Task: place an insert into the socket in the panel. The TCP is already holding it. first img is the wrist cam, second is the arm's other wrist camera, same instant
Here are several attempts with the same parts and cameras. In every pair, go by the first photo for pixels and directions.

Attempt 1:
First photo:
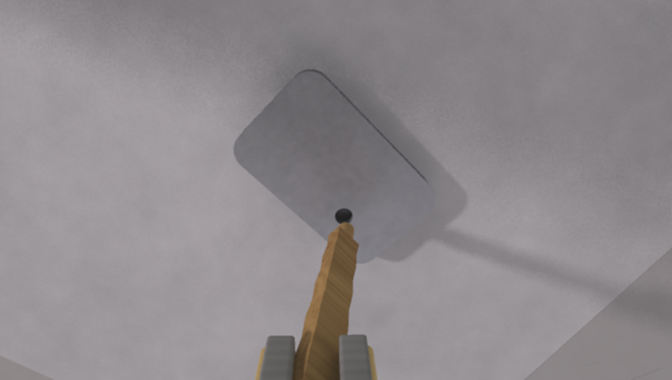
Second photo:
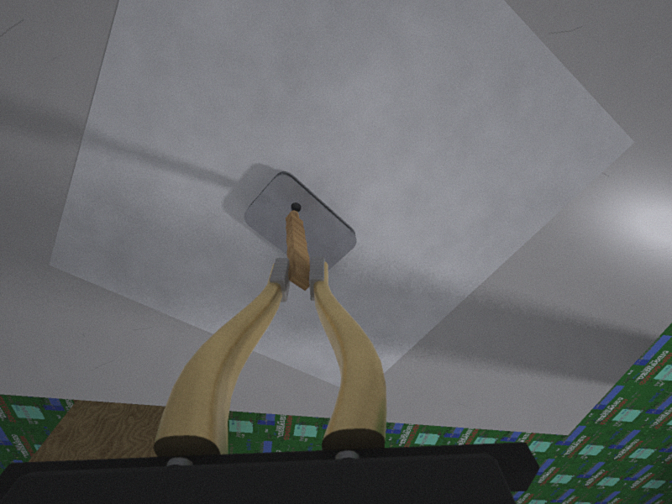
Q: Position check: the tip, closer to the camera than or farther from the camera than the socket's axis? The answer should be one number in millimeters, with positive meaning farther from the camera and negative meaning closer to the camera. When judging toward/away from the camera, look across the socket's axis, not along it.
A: -0.3

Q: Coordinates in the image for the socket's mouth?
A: x=343, y=216

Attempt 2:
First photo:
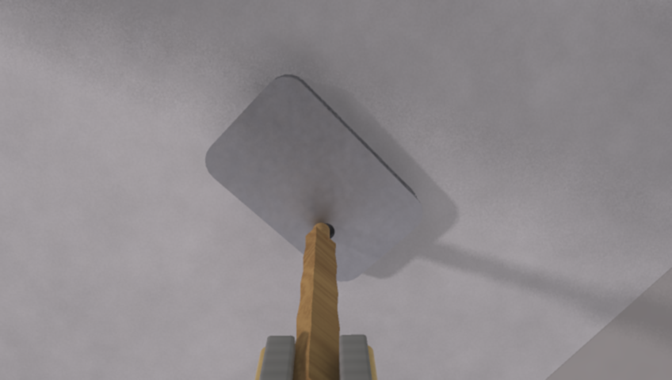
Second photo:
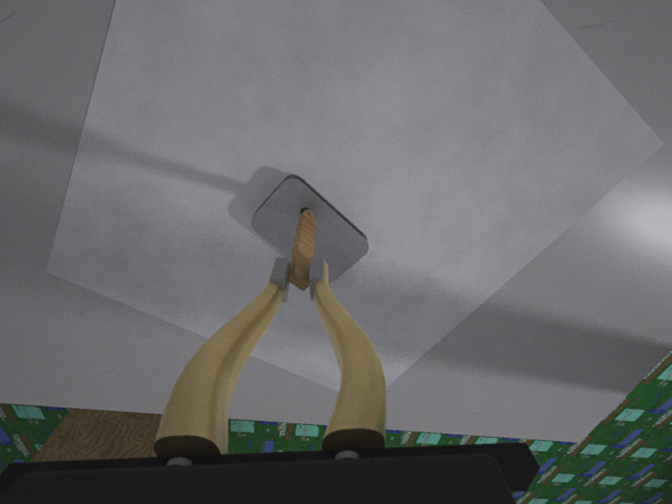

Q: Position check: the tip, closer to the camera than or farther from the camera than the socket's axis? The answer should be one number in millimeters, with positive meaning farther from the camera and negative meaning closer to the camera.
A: -0.7

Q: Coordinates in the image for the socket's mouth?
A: x=325, y=231
